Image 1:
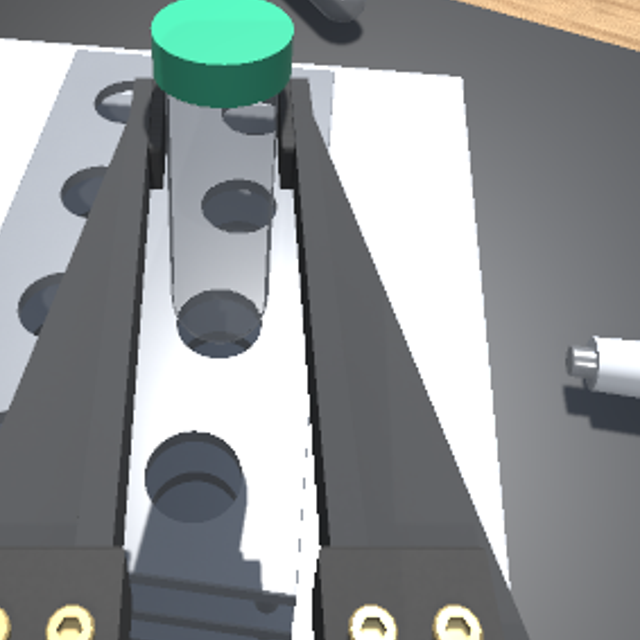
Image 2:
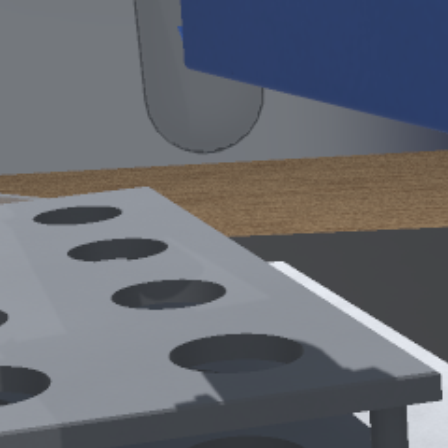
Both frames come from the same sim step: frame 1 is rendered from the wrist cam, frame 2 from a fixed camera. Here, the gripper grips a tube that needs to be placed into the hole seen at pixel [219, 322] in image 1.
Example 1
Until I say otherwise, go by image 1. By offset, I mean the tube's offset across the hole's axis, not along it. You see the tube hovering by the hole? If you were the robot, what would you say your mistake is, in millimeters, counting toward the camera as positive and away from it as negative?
+21.3 mm
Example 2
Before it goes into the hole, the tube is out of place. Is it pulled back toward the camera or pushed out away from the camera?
Pulled back
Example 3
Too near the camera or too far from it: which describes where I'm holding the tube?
Too near the camera.
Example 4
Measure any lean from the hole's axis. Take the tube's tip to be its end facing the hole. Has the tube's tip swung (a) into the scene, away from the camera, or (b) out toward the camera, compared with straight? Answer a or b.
b
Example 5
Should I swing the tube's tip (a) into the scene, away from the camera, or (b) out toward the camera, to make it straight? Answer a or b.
a
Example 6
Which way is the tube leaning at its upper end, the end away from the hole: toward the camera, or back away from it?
Back away from it
